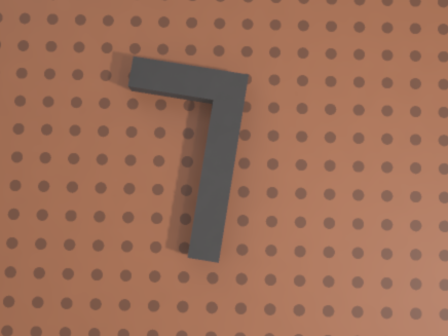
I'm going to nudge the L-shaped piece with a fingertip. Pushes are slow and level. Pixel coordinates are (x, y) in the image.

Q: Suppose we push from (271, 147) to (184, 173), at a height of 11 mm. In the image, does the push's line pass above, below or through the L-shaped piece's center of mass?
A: Below it

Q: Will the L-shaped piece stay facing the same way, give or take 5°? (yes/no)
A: no
